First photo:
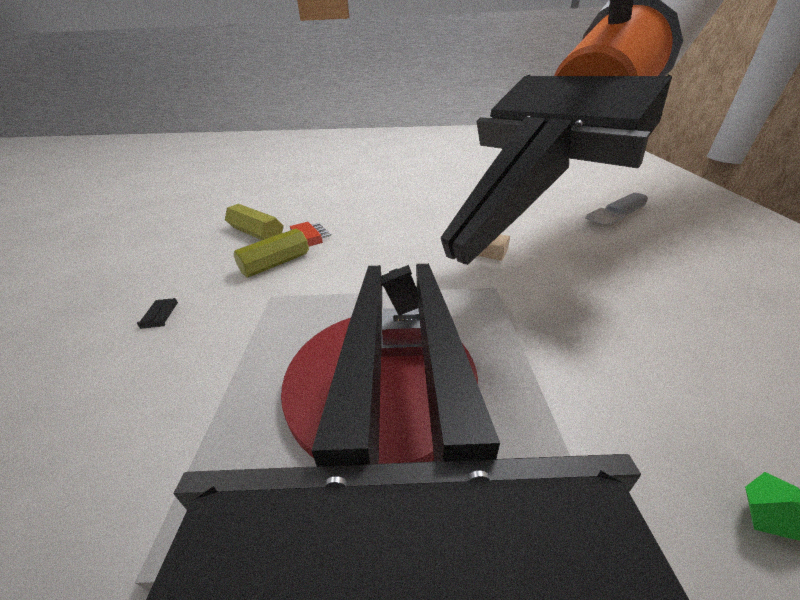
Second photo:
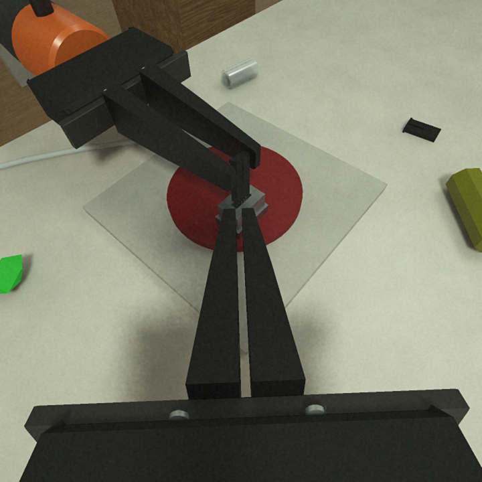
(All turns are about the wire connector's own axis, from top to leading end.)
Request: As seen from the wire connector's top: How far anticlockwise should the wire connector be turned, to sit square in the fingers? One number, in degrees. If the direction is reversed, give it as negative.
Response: -12

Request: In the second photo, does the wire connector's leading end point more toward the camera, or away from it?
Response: Away

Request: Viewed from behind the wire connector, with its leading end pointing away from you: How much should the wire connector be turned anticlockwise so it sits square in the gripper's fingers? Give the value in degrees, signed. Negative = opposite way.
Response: -12

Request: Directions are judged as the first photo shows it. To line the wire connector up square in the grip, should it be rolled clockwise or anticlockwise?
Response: Clockwise

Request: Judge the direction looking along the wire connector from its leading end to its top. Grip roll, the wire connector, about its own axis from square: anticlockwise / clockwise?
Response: Clockwise
